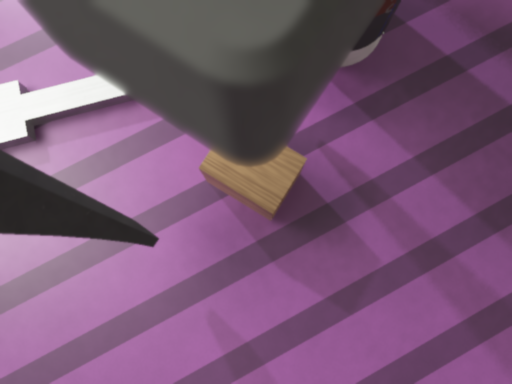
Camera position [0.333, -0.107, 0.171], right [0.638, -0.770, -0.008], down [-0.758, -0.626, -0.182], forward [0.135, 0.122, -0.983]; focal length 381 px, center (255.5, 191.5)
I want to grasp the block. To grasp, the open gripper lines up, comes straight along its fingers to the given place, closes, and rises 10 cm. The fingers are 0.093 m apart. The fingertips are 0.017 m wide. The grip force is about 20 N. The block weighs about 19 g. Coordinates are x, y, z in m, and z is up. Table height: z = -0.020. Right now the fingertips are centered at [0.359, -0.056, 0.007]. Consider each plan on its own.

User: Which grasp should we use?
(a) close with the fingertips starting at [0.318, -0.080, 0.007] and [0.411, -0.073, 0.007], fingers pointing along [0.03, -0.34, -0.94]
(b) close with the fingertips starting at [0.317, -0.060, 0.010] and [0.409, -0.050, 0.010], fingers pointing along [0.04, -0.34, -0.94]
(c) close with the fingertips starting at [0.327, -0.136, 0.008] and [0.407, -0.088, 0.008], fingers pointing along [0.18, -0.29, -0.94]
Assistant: (a)
